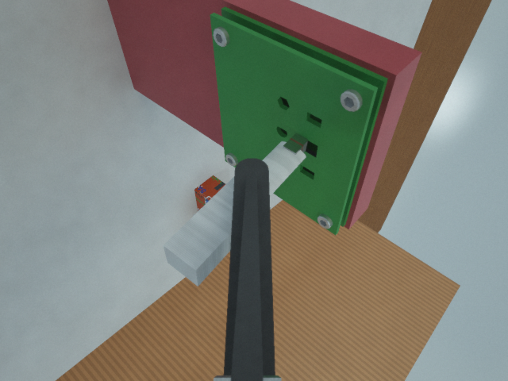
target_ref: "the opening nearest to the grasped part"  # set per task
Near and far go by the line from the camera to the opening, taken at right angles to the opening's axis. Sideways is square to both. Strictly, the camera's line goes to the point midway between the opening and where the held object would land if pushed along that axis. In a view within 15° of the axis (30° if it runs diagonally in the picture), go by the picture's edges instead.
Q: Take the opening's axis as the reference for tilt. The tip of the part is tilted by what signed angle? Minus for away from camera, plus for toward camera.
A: -3°
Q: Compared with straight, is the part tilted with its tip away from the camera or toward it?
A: It's tilted with its tip away from the camera.
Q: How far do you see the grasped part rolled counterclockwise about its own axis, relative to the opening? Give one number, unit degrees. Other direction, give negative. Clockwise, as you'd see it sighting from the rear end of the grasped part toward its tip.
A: -5
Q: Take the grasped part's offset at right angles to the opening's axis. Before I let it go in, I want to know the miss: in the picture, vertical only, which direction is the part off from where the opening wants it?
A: Up
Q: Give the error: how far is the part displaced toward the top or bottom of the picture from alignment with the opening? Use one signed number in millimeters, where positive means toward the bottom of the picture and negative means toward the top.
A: -3.8 mm
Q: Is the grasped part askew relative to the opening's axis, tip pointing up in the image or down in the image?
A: Up
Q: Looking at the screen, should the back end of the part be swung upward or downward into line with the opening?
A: upward
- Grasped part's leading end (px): [301, 141]
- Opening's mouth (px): [310, 148]
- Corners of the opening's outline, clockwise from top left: [304, 138], [317, 146], [316, 157], [303, 150]
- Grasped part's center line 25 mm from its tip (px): [258, 185]
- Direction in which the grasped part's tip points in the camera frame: [0.60, -0.62, 0.50]
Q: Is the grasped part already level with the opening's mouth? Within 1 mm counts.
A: Yes
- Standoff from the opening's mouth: 0.4 mm
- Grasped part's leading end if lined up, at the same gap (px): [309, 148]
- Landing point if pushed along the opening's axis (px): [302, 140]
